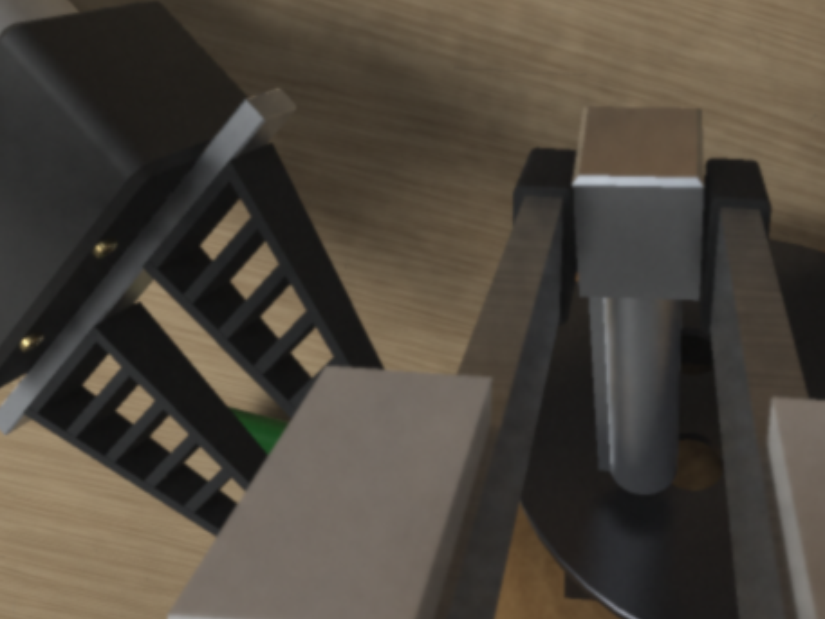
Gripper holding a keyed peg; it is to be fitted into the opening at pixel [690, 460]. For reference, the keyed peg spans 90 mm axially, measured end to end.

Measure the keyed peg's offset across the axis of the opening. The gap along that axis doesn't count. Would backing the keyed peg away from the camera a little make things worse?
No

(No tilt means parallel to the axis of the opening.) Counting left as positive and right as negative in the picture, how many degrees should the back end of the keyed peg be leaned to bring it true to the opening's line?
-3°

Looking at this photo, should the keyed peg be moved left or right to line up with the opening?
It should be moved right.

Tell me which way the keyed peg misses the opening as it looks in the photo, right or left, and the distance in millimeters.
Left, 10.3 millimeters

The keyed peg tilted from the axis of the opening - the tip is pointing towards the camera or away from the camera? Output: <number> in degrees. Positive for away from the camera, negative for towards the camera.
0
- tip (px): [644, 464]
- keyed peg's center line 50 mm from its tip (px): [642, 306]
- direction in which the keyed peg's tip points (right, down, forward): [0.04, 0.79, 0.61]
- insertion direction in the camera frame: [-0.01, 0.78, 0.62]
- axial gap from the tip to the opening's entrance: 8.2 mm
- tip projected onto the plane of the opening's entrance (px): [642, 486]
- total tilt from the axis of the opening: 3°
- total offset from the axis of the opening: 13.1 mm
